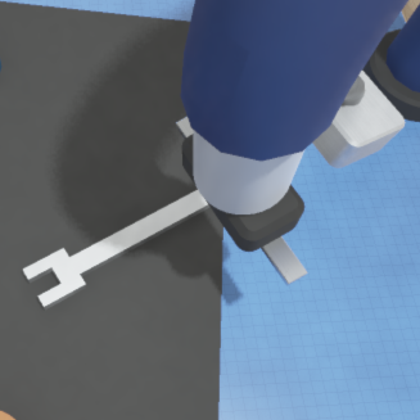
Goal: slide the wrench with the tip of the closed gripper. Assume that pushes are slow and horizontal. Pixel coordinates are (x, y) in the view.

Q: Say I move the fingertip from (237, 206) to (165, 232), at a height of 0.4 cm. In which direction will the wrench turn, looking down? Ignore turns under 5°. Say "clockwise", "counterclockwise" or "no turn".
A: no turn
